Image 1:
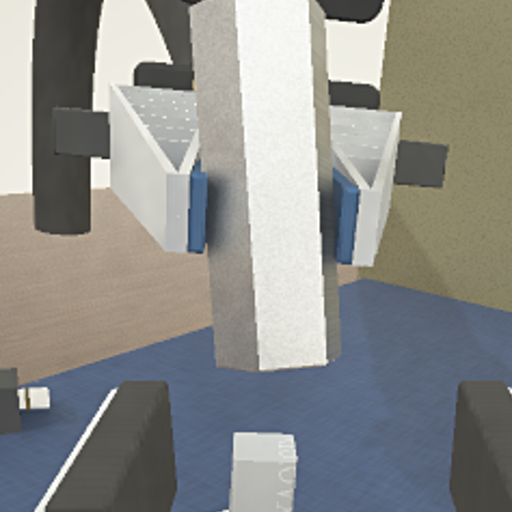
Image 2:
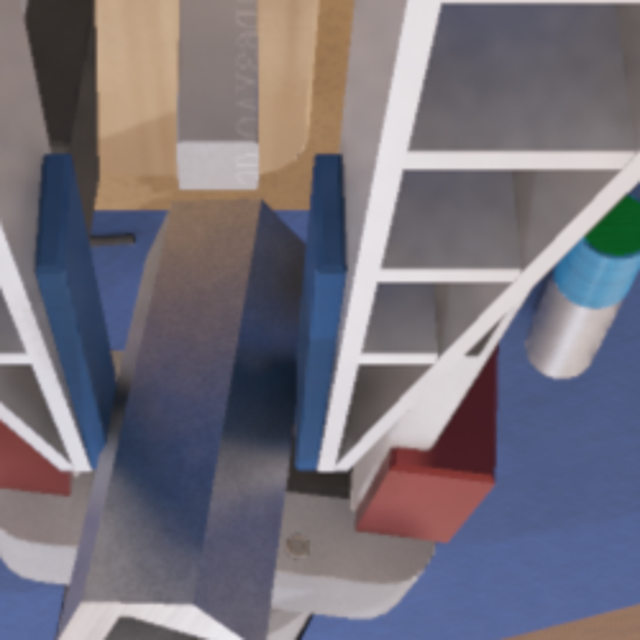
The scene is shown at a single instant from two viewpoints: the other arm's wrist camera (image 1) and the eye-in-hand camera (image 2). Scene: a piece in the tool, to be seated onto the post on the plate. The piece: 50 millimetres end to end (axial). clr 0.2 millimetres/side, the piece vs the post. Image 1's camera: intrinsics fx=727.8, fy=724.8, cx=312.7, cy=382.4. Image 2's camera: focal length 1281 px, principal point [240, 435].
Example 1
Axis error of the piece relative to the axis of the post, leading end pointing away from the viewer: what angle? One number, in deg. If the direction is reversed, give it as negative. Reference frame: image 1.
-13

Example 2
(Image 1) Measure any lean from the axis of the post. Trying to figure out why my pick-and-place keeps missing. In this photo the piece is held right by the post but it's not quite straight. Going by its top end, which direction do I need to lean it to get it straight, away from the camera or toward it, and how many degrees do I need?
Toward the camera, 13°

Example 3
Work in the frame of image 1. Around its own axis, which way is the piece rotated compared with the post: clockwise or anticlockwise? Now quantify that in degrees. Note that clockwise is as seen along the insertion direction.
clockwise, 20 deg

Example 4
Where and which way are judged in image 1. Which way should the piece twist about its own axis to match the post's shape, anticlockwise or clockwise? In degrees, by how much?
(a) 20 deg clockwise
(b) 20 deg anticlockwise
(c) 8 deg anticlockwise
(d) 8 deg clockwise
b

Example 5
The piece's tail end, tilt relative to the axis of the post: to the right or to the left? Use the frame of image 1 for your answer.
left

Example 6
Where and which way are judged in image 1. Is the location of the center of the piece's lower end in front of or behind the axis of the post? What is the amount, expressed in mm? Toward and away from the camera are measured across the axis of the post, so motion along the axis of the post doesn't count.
behind, 2.2 mm

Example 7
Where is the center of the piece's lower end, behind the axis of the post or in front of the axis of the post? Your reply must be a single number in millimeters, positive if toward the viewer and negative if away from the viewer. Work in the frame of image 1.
-2.2

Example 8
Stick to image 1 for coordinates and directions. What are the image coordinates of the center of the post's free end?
[264, 446]

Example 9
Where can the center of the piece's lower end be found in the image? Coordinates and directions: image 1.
[280, 362]

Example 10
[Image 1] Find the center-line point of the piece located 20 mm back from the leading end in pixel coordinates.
[272, 227]

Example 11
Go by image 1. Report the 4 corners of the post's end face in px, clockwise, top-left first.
[233, 431], [293, 434], [297, 462], [233, 460]

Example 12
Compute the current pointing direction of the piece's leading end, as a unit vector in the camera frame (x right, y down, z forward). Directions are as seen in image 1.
[0.05, 0.99, 0.15]

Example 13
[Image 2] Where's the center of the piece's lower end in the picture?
[230, 254]

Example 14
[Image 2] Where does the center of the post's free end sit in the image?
[217, 166]

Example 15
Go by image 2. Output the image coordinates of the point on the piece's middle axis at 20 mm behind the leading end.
[205, 391]

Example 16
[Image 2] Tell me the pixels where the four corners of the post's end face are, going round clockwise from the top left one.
[175, 142], [258, 142], [257, 189], [179, 189]

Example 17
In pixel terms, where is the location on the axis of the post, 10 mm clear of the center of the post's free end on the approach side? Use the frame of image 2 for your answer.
[217, 239]

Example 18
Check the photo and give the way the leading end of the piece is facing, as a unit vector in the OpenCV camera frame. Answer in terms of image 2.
[0.12, -0.79, 0.60]

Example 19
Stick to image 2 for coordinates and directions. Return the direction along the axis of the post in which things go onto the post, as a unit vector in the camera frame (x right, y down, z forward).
[0.00, -0.92, 0.39]

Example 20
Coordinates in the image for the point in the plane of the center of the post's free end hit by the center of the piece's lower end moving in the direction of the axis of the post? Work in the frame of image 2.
[230, 156]

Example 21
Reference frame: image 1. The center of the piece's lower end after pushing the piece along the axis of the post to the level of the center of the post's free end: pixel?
[273, 440]
